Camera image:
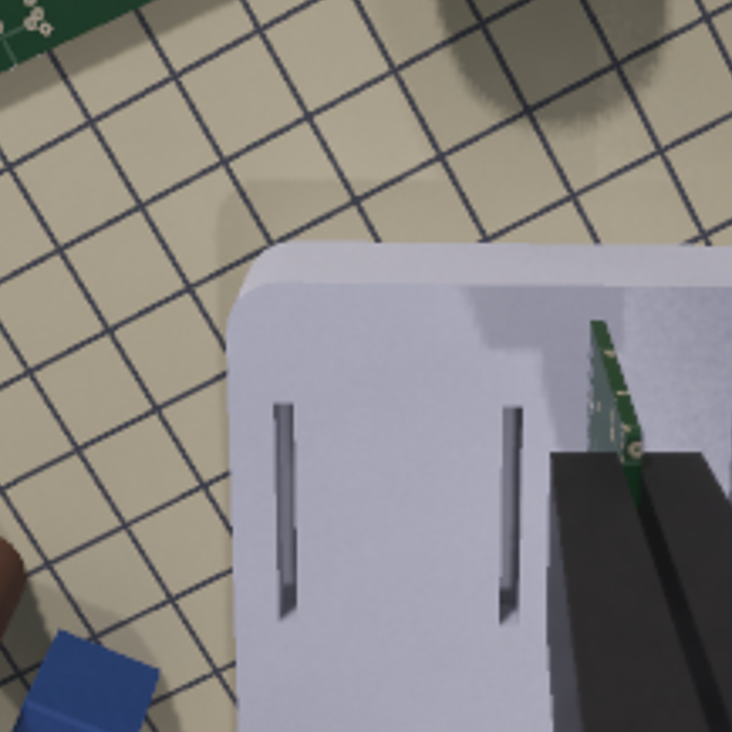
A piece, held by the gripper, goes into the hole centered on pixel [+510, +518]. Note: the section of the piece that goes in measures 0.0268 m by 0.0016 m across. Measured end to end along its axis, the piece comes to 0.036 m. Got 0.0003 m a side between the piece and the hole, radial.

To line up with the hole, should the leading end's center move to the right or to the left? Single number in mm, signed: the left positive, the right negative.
+10

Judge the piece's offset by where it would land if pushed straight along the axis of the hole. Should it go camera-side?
No.

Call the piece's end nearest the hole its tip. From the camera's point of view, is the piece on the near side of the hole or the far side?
The near side.
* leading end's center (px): [593, 437]
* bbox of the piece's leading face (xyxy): [583, 320, 604, 550]
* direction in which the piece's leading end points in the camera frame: [0.00, -0.30, 0.95]
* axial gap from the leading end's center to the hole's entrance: 8 mm
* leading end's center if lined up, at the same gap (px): [511, 545]
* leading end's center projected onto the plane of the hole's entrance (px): [590, 413]
